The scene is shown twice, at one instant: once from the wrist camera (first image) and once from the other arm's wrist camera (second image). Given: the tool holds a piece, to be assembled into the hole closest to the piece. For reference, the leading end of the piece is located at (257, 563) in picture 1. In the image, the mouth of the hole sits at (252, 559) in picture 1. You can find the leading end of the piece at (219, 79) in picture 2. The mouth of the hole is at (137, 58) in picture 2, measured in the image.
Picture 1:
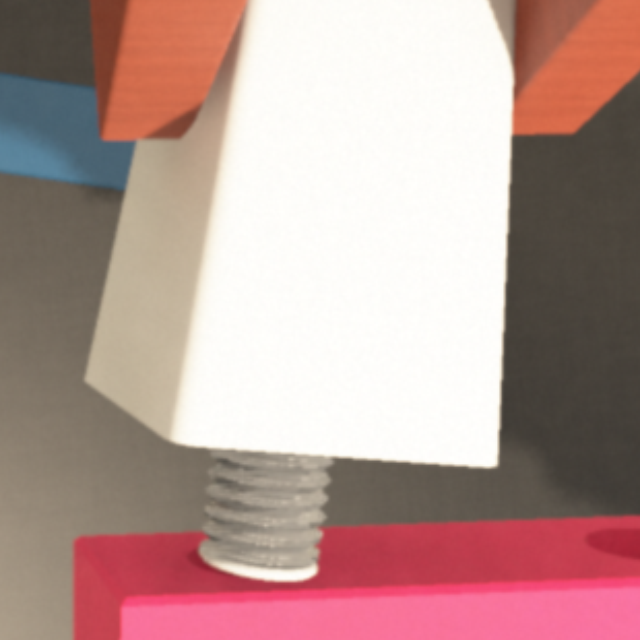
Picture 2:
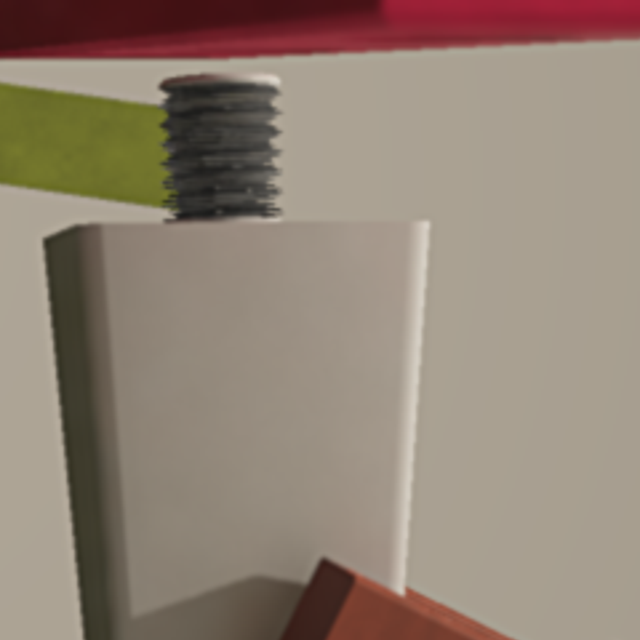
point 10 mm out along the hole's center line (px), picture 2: (136, 182)

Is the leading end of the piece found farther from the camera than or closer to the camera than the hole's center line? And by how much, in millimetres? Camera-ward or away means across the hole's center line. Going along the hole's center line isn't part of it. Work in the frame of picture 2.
3 mm farther

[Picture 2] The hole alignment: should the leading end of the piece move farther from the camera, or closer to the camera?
closer

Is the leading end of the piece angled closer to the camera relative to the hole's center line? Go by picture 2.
no

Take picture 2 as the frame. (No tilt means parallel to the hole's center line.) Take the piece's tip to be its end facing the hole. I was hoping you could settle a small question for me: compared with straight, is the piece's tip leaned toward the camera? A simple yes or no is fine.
No
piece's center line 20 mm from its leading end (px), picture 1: (288, 327)
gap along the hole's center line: 2 mm
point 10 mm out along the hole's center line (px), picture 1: (254, 447)
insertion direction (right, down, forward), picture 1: [0.02, 0.99, 0.14]
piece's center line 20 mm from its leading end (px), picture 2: (224, 326)
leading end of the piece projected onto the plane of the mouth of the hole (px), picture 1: (256, 583)
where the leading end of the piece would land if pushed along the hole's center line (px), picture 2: (219, 58)

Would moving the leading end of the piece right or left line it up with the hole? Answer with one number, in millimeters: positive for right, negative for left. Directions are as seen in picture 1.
0
